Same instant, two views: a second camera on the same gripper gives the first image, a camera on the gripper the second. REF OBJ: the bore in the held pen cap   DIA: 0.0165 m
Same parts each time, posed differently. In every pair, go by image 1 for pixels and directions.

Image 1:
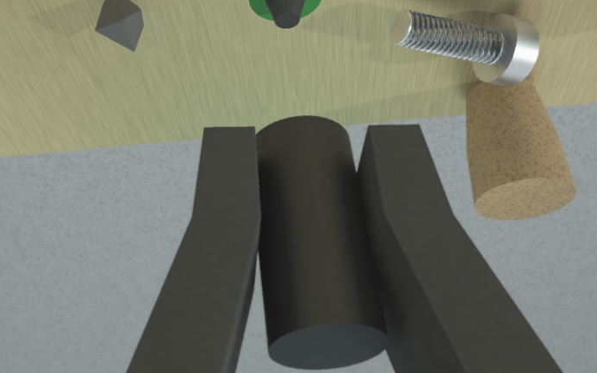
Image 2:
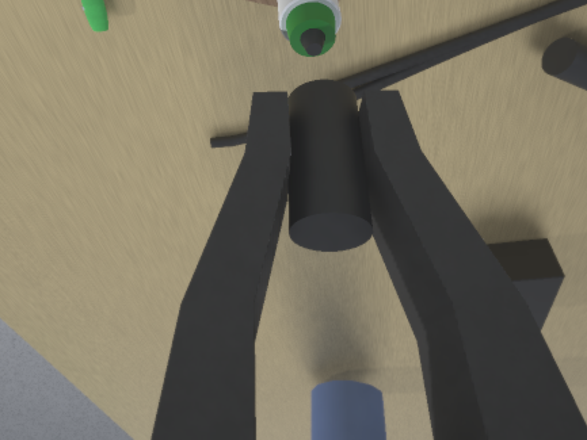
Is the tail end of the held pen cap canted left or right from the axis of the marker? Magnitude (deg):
Right, 3°
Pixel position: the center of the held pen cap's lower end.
[298, 146]
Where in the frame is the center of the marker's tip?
[287, 20]

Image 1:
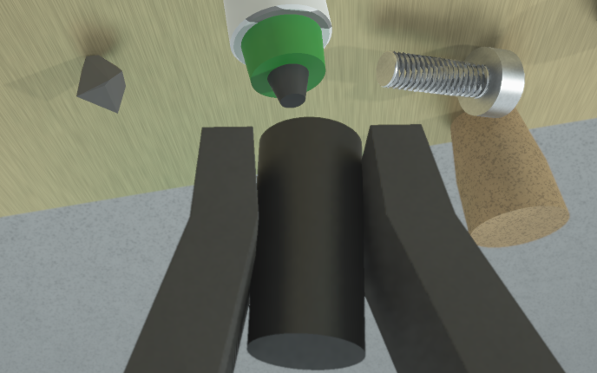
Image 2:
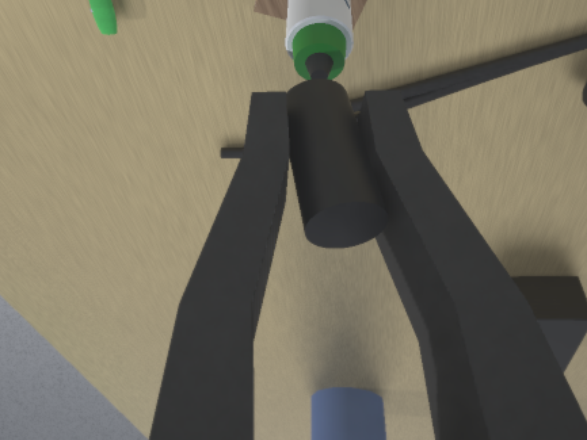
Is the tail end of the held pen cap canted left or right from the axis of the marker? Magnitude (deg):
Left, 10°
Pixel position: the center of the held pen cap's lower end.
[310, 144]
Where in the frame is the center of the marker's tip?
[292, 100]

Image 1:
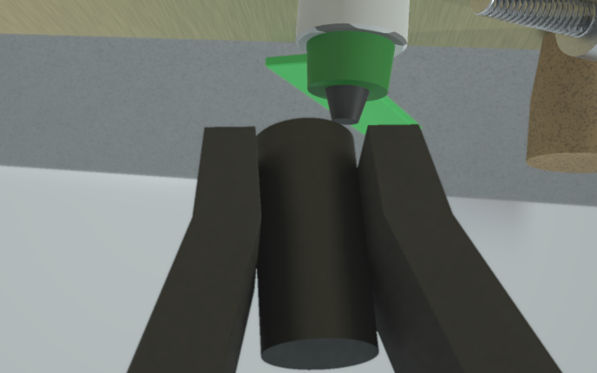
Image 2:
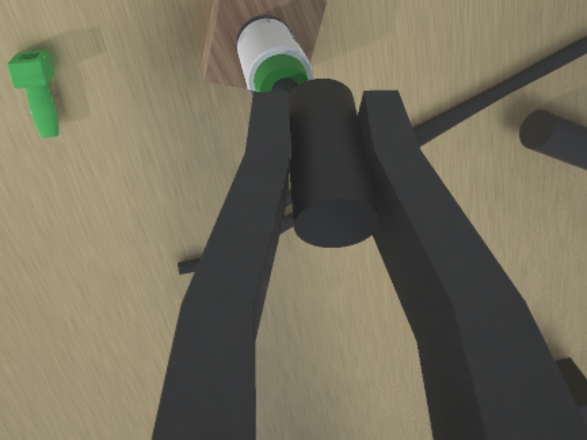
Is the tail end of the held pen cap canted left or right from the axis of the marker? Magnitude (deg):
Right, 8°
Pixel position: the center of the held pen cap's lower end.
[302, 143]
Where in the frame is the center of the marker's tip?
[345, 121]

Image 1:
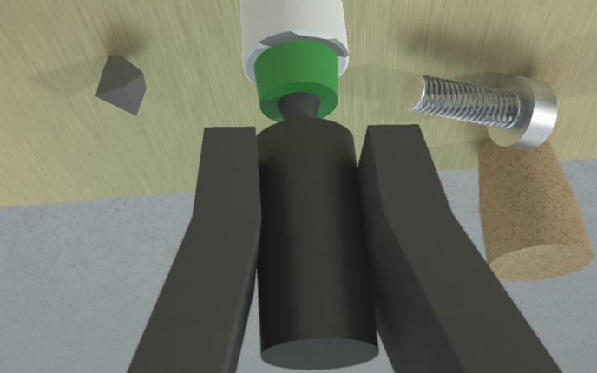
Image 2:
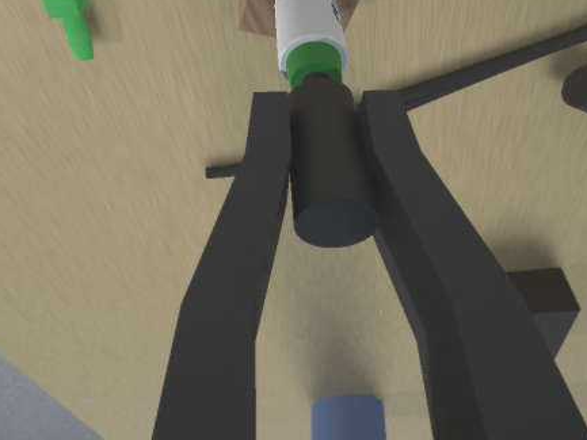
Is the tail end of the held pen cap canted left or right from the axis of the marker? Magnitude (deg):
0°
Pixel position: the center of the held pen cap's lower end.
[302, 143]
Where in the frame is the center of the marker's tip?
[300, 130]

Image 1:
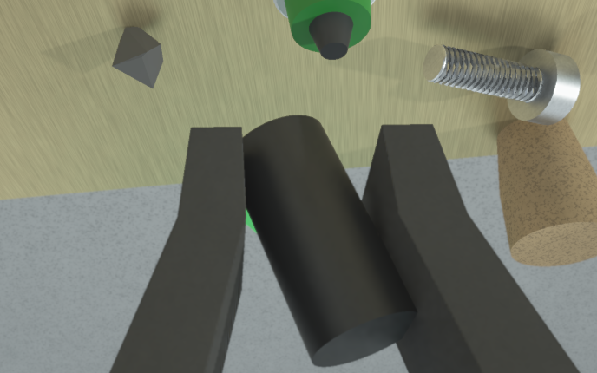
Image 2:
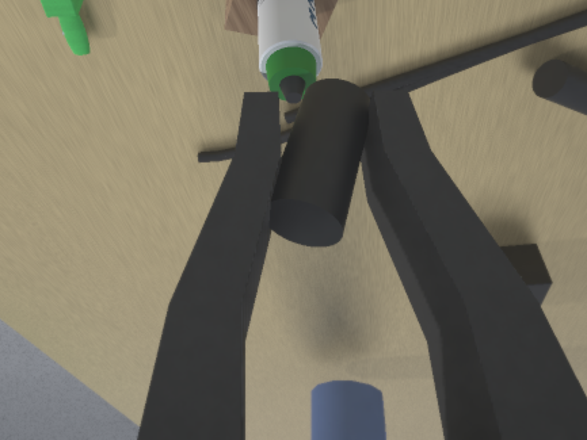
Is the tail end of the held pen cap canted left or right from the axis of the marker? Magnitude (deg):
Right, 18°
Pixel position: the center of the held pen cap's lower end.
[275, 146]
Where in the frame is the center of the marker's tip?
[334, 51]
